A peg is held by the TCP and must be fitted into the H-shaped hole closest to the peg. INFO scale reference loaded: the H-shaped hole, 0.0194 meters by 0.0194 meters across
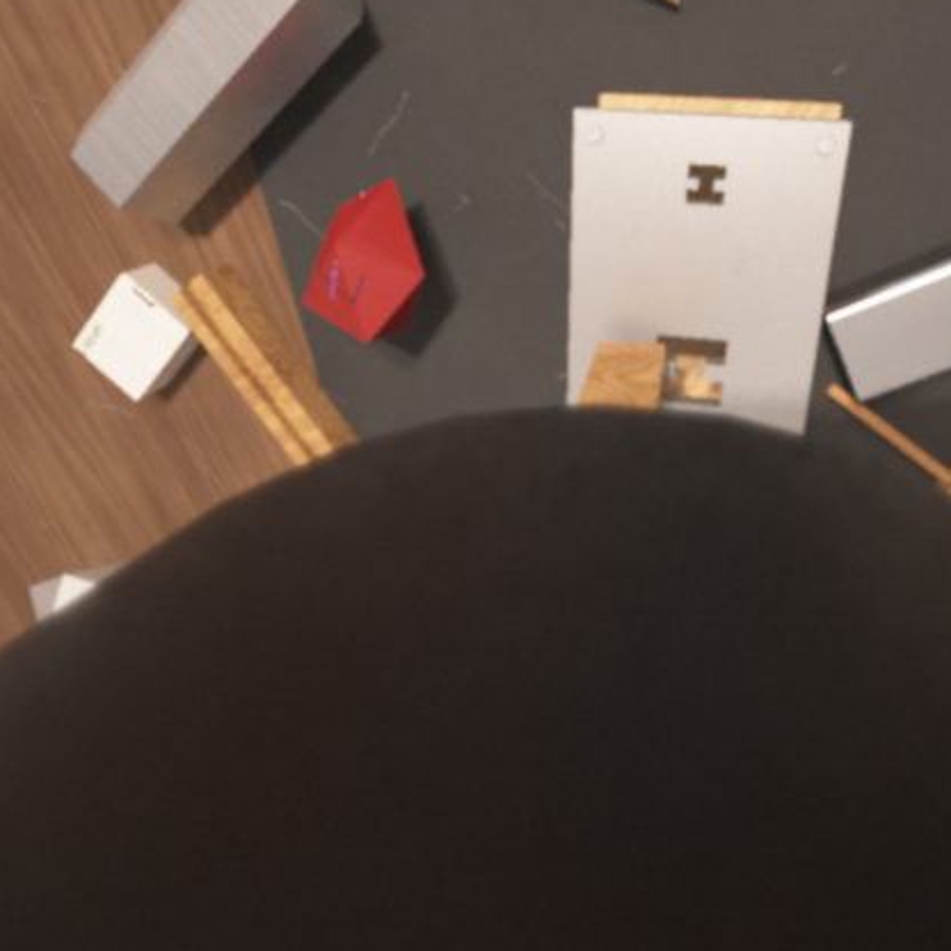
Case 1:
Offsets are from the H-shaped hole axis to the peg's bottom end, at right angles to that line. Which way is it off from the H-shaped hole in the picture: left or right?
Left
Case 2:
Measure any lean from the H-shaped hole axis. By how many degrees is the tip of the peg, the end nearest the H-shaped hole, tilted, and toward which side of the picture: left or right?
3° to the left
